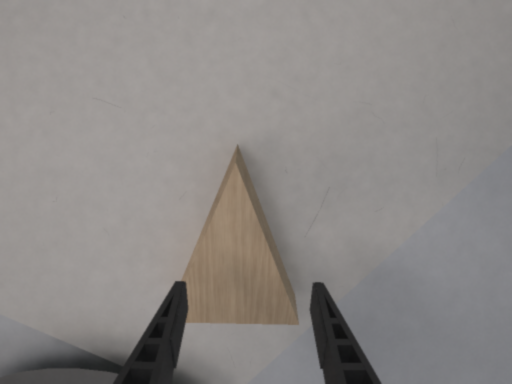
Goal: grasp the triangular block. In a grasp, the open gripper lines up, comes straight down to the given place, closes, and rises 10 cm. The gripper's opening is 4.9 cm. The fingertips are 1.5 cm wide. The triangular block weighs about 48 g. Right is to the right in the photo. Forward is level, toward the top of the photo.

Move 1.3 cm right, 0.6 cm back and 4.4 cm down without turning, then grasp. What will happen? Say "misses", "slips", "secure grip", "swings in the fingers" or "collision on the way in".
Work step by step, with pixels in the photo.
Open fingertips: [226, 242] and [322, 243]
Their height above the table: 1.4 cm
Way in: a finger hits the triangular block at [224, 264].
Answer: collision on the way in
